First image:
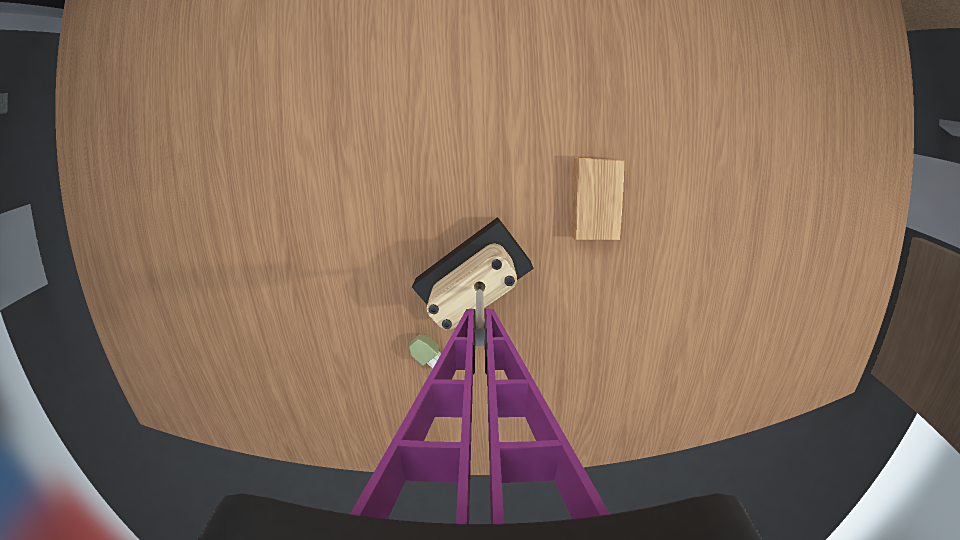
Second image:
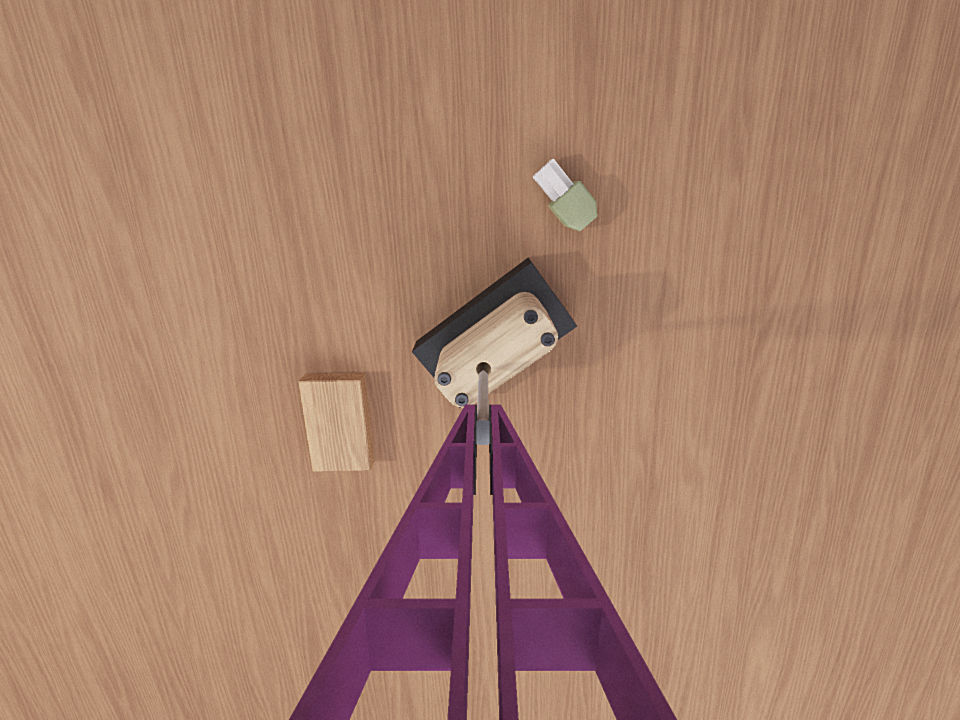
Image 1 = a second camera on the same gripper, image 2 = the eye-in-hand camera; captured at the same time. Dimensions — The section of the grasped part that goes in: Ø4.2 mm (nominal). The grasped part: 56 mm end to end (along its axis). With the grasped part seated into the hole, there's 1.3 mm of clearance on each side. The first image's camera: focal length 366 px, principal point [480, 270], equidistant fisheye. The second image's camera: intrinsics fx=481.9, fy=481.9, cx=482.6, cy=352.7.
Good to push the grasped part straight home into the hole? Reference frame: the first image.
Yes. It's lined up and straight, so push it straight in.
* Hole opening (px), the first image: [479, 287]
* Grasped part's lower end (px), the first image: [479, 289]
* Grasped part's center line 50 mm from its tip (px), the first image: [479, 331]
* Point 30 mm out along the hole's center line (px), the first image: [479, 308]
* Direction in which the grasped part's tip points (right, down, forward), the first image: [0.00, -0.33, 0.94]
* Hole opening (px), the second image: [483, 369]
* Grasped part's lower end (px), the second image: [483, 370]
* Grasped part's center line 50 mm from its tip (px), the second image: [483, 424]
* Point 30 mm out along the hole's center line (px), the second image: [483, 397]
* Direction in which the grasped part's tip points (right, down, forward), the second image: [0.00, -0.33, 0.94]
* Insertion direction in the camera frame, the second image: [0.00, -0.33, 0.94]
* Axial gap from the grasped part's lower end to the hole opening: 2.7 mm
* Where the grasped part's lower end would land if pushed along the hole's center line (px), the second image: [483, 368]
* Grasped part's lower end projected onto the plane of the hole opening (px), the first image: [479, 287]
